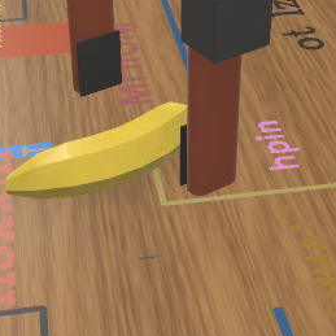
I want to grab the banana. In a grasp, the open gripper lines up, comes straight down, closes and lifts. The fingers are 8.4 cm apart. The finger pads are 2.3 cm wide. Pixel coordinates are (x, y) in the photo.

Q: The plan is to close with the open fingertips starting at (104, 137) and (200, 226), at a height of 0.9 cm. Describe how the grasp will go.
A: It's held firmly, and lifts cleanly.
